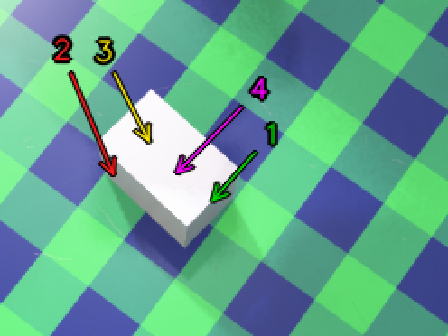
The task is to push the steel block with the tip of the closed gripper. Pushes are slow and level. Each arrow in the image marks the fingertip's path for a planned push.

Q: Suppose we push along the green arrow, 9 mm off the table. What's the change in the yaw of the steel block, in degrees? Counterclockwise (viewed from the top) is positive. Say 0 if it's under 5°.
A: -25
